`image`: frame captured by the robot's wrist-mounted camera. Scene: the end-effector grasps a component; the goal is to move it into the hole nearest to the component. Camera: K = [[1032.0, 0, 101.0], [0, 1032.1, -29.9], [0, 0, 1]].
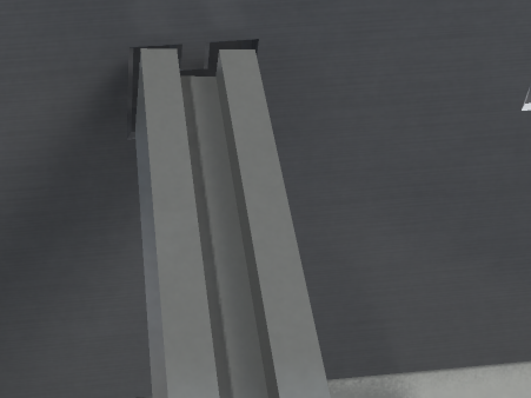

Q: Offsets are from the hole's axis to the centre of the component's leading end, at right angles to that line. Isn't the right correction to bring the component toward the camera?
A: No
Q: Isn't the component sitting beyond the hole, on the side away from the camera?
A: No
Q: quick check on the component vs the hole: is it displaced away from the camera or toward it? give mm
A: toward the camera, 1.5 mm
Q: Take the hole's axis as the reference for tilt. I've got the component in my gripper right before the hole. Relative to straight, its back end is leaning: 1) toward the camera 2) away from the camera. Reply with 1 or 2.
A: 1
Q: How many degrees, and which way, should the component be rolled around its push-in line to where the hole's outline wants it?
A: 2° counterclockwise.
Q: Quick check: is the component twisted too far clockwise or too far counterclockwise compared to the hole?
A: clockwise
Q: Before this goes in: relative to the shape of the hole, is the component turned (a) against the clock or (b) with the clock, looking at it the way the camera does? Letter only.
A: b
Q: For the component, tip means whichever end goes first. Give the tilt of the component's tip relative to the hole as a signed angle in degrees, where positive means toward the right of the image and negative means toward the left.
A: +4°
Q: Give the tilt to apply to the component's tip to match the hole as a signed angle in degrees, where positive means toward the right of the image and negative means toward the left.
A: -4°
